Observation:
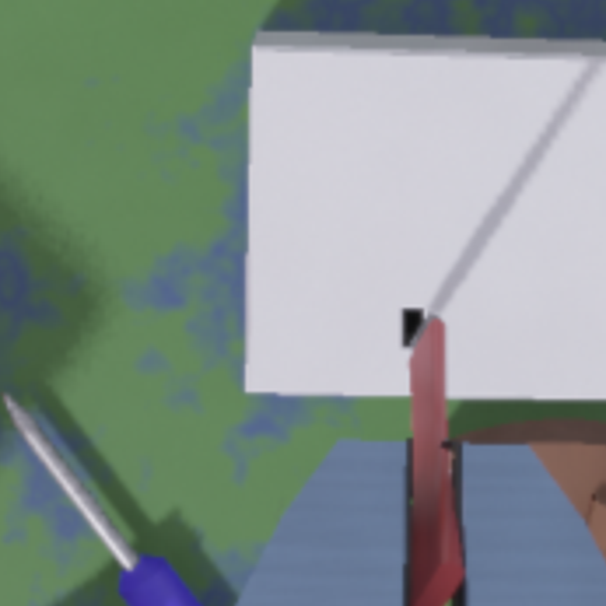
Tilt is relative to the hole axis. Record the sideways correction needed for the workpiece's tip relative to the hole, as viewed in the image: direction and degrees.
Left, 2°
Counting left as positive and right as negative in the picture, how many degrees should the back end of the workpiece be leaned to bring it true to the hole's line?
-2°
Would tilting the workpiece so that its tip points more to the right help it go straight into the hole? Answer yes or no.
no
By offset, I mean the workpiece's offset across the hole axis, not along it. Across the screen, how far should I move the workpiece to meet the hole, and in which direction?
1.6 mm to the left
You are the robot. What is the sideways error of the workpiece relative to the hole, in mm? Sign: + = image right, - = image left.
+1.6 mm
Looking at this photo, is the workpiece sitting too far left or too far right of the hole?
It's sitting too far right.
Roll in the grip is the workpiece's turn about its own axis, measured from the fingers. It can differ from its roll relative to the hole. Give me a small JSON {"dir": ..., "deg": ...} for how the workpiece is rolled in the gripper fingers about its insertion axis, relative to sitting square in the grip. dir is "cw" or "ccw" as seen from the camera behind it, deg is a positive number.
{"dir": "cw", "deg": 28}
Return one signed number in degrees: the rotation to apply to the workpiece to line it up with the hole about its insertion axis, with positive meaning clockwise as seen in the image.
-28
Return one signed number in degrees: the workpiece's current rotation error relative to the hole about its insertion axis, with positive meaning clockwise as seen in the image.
28
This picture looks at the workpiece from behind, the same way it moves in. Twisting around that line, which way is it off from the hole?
Clockwise.
